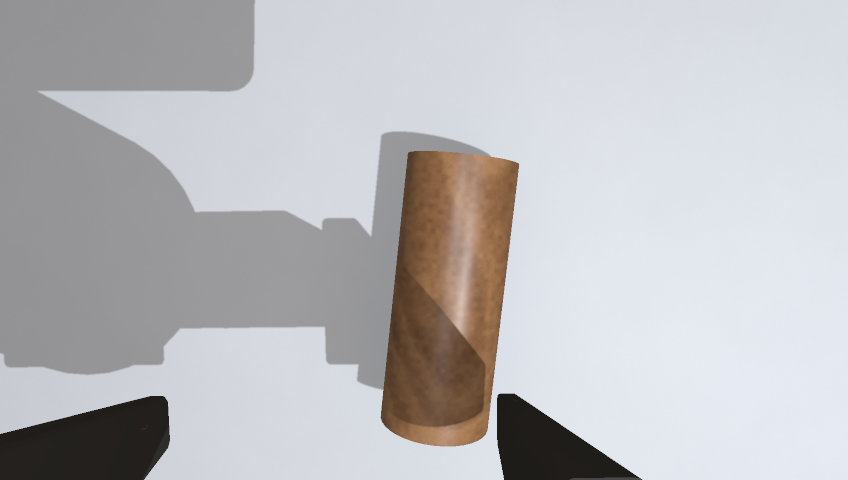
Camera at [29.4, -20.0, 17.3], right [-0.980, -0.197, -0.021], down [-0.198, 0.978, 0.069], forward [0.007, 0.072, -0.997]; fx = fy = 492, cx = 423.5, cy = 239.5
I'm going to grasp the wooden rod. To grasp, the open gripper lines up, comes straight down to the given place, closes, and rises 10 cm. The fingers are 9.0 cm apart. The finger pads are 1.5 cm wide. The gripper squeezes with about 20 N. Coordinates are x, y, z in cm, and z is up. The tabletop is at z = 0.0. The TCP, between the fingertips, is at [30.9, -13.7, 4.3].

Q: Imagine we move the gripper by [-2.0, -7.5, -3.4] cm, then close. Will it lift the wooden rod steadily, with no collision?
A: Yes
